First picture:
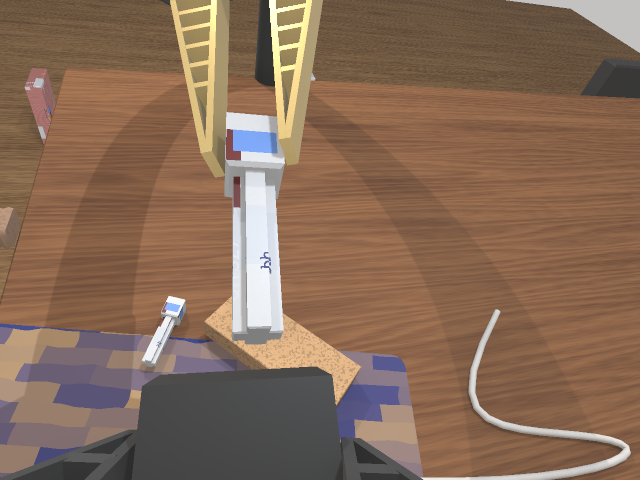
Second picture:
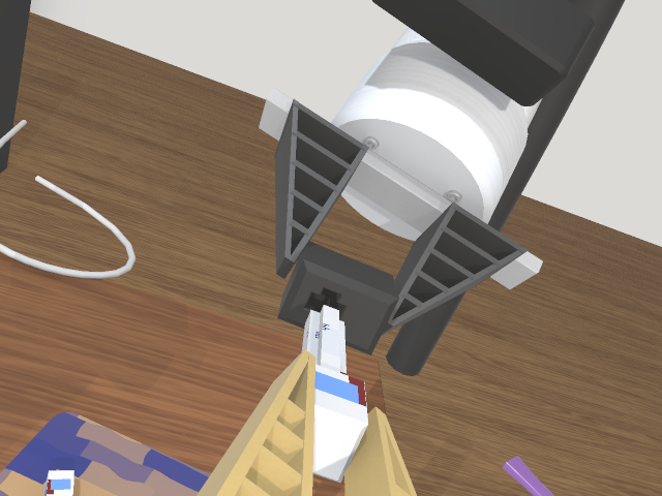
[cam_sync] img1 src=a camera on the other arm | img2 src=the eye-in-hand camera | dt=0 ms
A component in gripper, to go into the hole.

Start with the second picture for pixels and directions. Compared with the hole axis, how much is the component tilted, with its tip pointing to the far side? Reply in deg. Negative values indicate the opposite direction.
0.0
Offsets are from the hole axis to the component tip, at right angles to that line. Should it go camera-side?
Yes.
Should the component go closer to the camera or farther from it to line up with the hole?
Closer
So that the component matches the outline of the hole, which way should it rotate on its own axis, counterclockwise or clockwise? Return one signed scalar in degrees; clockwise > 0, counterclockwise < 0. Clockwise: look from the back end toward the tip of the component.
1.6
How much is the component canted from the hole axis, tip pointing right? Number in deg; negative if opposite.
0.0
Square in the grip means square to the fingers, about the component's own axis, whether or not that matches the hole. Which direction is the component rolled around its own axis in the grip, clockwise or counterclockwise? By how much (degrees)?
20.2° counterclockwise
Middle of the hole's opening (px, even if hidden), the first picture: (261, 381)
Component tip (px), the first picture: (257, 336)
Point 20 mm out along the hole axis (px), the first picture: (258, 287)
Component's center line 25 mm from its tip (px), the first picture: (254, 234)
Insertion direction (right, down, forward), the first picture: [0.10, 0.85, -0.52]
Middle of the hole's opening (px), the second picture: (325, 307)
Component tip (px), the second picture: (324, 322)
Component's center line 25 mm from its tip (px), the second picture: (323, 362)
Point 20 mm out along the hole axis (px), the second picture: (323, 335)
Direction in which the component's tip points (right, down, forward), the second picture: [0.01, -0.28, 0.96]
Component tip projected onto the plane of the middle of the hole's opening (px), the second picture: (325, 310)
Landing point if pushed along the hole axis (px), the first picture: (258, 382)
